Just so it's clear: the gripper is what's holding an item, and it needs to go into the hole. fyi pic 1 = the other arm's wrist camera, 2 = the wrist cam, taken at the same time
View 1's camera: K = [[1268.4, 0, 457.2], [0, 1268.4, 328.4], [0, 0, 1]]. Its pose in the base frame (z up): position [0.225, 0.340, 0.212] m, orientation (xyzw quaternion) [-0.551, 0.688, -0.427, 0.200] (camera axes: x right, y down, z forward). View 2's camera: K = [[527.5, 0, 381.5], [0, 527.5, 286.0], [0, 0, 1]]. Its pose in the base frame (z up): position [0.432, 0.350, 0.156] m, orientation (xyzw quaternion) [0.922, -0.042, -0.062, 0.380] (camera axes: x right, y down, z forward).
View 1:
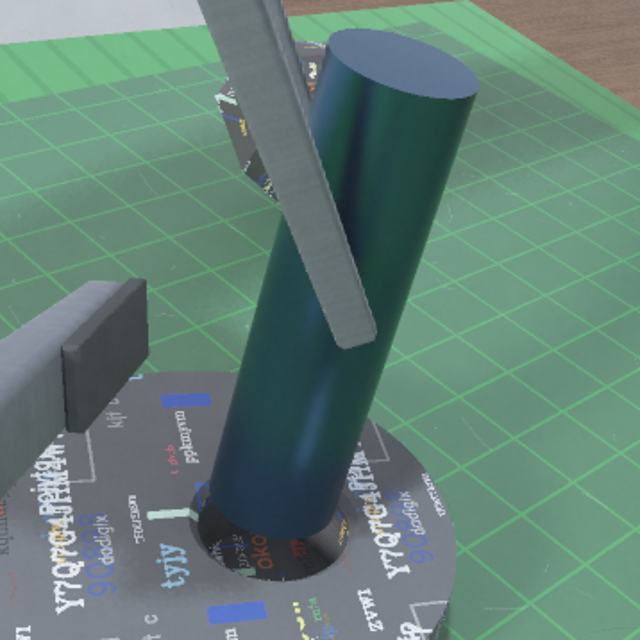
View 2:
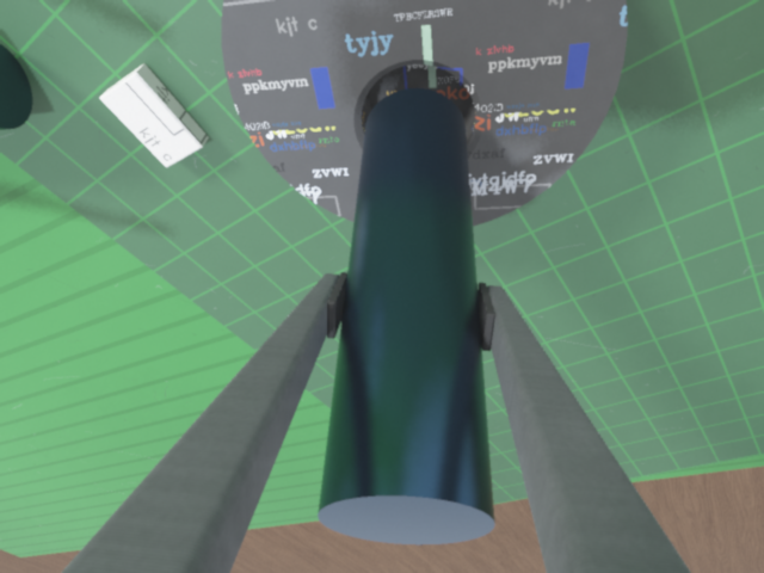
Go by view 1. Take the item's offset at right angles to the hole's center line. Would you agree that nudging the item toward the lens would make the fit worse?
Yes
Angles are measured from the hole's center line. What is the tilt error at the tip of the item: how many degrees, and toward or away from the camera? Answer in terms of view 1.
3° toward the camera
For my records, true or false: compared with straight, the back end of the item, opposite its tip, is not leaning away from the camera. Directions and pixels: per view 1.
False
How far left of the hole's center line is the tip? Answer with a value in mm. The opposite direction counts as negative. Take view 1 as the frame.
1.2
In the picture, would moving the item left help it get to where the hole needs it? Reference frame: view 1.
No
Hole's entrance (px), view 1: [274, 518]
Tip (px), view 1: [273, 494]
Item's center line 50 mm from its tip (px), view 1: [330, 304]
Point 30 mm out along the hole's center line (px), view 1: [291, 413]
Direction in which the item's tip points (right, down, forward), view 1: [-0.30, 0.81, 0.50]
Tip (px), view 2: [415, 133]
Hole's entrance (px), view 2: [417, 124]
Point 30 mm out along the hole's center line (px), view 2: [413, 183]
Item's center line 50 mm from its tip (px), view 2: [411, 272]
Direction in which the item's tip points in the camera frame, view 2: [0.05, -0.78, 0.62]
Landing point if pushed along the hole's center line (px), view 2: [416, 120]
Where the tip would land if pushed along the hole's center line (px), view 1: [269, 520]
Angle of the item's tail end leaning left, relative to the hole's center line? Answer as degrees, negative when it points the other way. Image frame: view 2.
-2
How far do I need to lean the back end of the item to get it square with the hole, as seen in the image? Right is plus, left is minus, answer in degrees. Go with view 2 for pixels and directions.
-2°
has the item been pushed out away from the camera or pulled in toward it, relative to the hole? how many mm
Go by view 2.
pulled in toward the camera, 1.3 mm
